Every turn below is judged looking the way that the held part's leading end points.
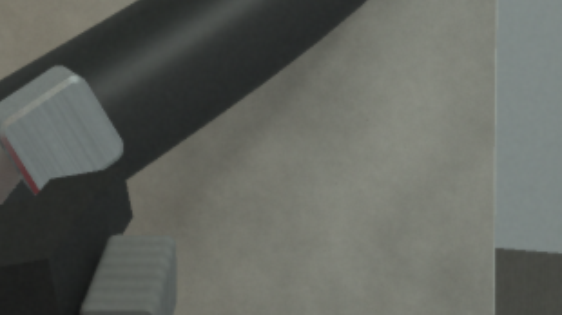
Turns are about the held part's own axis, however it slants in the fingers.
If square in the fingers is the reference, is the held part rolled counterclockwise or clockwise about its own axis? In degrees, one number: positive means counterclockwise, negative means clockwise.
11
